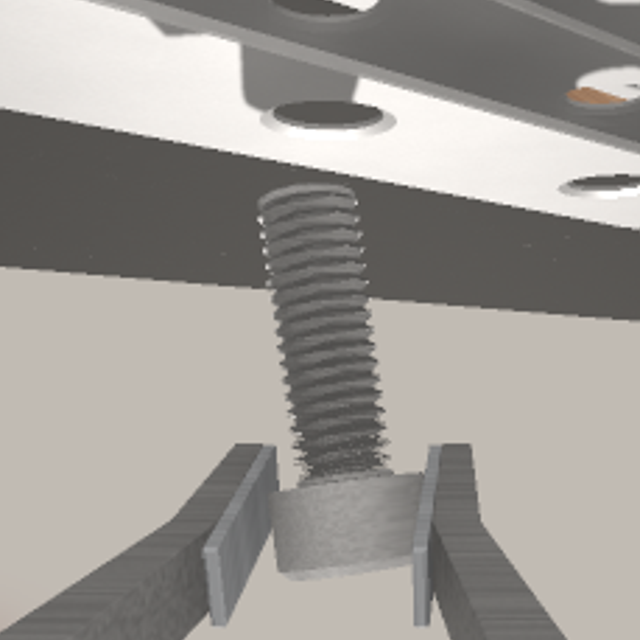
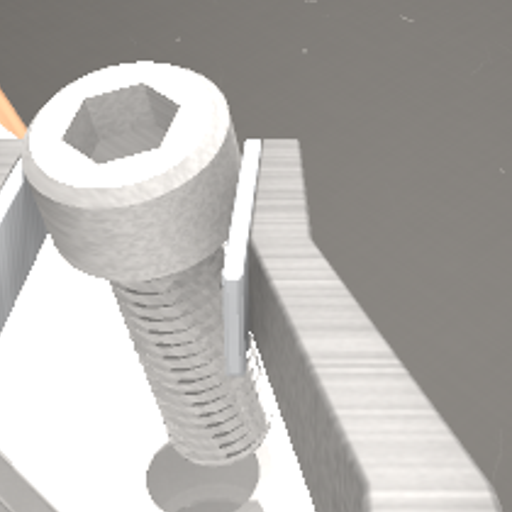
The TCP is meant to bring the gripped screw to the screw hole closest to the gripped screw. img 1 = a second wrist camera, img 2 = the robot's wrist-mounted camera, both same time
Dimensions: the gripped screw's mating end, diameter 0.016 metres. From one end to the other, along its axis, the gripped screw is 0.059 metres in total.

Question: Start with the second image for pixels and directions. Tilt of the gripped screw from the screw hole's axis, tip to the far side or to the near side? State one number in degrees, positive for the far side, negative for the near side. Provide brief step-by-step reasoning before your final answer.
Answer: Tip at (221, 423)
50 mm back along its center line: (140, 179)
If it were straight, that would be at (187, 160)
The difference has a component of 10.2 px to the near side
At about 5.27 px/mm, that's 10.2 / 5.27 = 1.9 mm
Its tail end leans asin(1.9 / 50) = 2° that way, so its tip points to the far side
Answer: 2
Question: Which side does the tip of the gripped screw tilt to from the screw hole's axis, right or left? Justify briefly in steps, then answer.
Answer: Tip at (221, 423)
50 mm back along its center line: (140, 179)
If it were straight, that would be at (187, 160)
The difference has a component of 49.2 px left
At about 8.31 px/mm, that's 49.2 / 8.31 = 5.9 mm
Its tail end leans asin(5.9 / 50) = 7° that way, so its tip points right
Answer: right
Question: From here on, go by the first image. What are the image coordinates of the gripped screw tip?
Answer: (306, 197)
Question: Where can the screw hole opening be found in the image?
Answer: (328, 121)
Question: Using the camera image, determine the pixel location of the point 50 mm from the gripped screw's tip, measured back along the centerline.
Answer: (350, 511)
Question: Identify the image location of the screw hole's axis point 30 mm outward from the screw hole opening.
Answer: (336, 313)
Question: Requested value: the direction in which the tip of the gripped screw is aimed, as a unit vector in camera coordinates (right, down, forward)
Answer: [-0.14, -0.99, 0.00]
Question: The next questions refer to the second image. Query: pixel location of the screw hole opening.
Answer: (202, 470)
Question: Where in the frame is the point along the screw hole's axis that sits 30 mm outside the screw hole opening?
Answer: (182, 335)
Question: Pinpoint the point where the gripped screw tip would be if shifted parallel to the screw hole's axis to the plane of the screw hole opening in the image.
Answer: (227, 473)
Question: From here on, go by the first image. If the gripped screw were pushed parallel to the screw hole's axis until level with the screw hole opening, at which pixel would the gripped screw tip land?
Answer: (303, 120)
